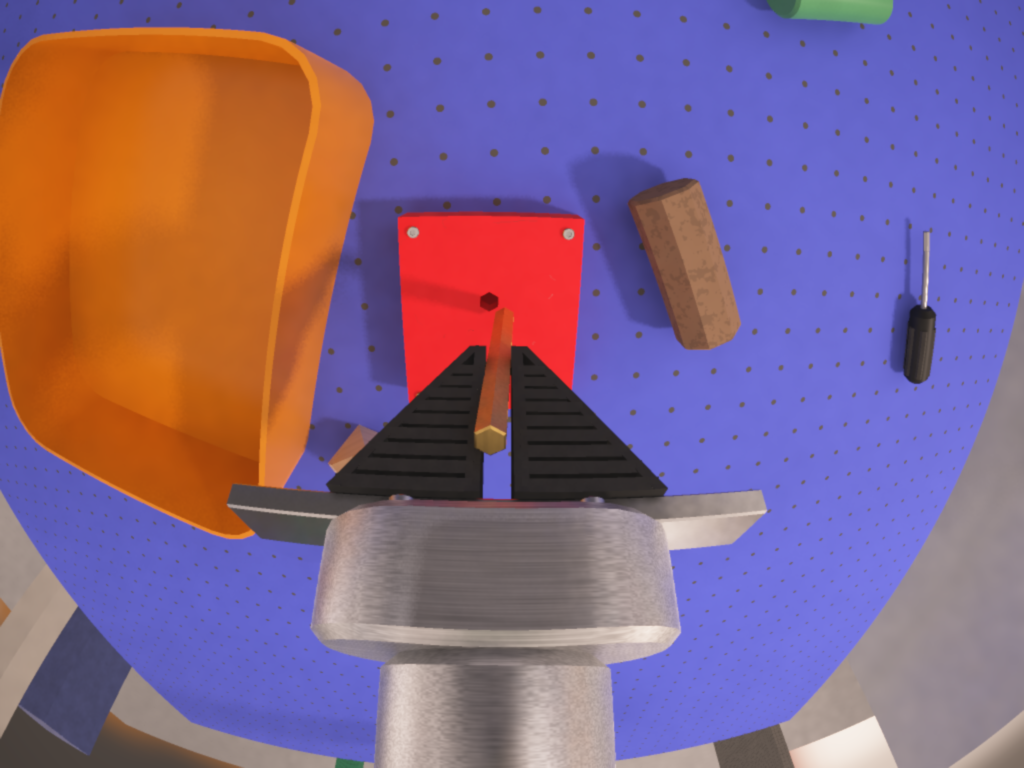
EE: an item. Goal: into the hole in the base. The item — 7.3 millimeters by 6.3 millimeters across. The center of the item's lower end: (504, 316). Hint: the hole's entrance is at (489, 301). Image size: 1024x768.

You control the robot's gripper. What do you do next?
Tilt the item's tail end 2.4 deg to the right, pivoting on its tip. Shift the item 5.7 mm to the left and 3.2 mm toward the viewer. Then push it straight in.
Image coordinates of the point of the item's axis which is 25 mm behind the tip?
(501, 341)
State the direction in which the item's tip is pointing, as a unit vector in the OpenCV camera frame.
[0.03, -0.43, 0.90]
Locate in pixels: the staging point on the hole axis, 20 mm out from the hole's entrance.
(487, 319)
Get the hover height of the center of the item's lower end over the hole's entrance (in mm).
6.9
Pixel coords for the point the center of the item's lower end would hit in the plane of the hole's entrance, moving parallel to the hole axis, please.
(504, 310)
